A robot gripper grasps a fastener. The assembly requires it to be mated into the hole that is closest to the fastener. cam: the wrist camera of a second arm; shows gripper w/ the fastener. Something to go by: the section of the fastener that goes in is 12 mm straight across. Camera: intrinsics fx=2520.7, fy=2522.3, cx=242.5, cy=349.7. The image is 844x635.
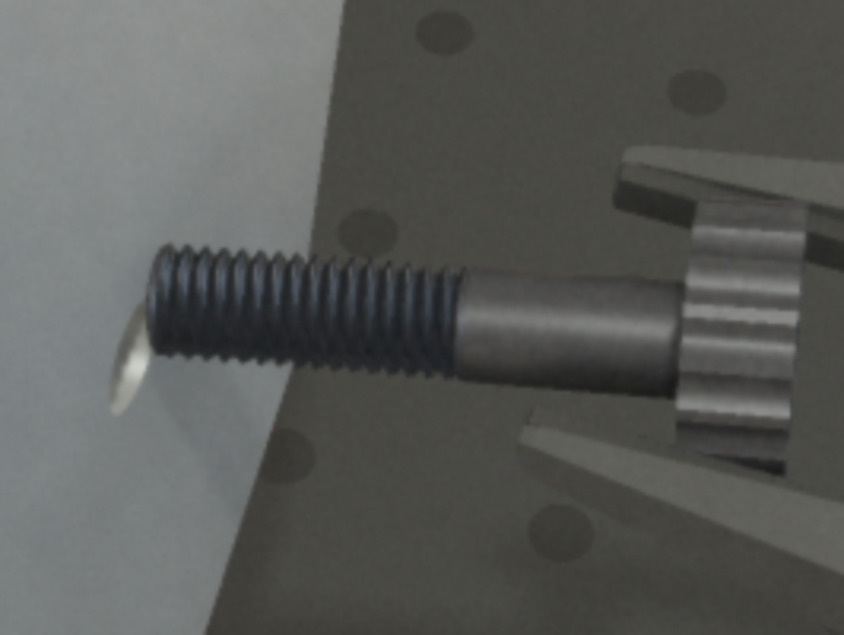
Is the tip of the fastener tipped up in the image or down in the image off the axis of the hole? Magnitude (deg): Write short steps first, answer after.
Tip at (160, 299)
50 mm back along its center line: (649, 338)
If it were straight, that would be at (630, 439)
The difference has a component of 102.1 px up in the image
At about 10.16 px/mm, that's 102.1 / 10.16 = 10.0 mm
Its tail end leans asin(10.0 / 50) = 12° that way, so its tip points down in the image
Answer: 12 degrees down
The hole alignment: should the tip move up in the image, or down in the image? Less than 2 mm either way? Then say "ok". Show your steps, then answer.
Tip at (160, 299), hole at (132, 356)
Gap along the axis ≈ 1.2 mm
Pushed straight in, it lands at (148, 296)
Its miss has a component of 62.0 px up in the image
Scale that way ≈ 9.7 px/mm
Offset = 62.0 / 9.7 = 6.4 mm
Answer: down
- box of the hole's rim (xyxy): [109, 297, 155, 415]
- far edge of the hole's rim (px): (148, 360)
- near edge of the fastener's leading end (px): (145, 295)
